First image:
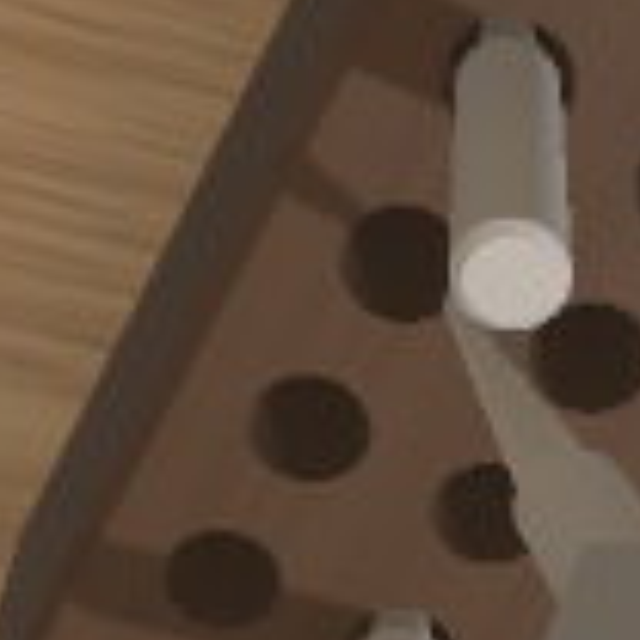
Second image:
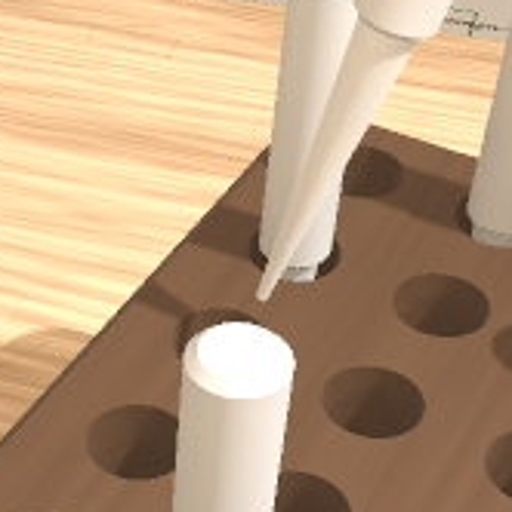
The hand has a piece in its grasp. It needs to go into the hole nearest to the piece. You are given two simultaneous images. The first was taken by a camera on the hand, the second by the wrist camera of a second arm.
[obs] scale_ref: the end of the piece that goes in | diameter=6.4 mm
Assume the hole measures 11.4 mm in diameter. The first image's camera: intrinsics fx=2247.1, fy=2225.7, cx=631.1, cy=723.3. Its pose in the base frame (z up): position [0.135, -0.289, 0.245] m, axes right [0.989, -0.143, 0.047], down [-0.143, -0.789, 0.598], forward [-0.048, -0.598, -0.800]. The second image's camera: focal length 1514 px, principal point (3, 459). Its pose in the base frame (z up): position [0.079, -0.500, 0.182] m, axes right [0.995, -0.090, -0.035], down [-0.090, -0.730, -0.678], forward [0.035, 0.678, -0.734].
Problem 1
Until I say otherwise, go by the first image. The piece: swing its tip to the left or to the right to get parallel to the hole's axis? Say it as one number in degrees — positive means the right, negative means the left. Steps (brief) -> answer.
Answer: Tip at (448, 301)
30 mm back along its center line: (545, 460)
If it were straight, that would be at (441, 477)
The difference has a component of 102.3 px to the right
At about 13.3 px/mm, that's 102.3 / 13.3 = 7.7 mm
Its rear end leans asin(7.7 / 30) = 15° that way, so its tip points to the left
Answer: +15
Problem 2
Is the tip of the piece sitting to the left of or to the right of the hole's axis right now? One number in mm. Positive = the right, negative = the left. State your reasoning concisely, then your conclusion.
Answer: Tip at (448, 301), hole at (404, 264)
Gap along the axis ≈ 7.0 mm
Pushed straight in, it lands at (450, 266)
Its miss has a component of 46.4 px to the right
Scale that way ≈ 11.39 px/mm
Offset = 46.4 / 11.39 = 4.1 mm
Answer: +4.1
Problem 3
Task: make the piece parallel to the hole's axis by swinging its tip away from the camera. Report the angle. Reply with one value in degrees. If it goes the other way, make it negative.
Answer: -3
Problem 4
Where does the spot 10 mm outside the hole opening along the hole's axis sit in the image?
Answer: (400, 315)
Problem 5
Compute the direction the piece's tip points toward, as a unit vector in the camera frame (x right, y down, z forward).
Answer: [-0.31, -0.55, 0.78]
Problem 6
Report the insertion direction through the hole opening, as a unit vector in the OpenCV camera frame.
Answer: [-0.05, -0.60, 0.80]
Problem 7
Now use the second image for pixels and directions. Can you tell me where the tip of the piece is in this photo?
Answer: (261, 297)
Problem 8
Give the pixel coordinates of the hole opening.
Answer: (220, 340)
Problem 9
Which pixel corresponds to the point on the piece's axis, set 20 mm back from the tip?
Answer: (328, 154)
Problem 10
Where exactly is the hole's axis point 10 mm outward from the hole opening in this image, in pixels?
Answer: (226, 275)
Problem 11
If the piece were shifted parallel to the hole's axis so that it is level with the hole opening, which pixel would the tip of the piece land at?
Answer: (255, 342)
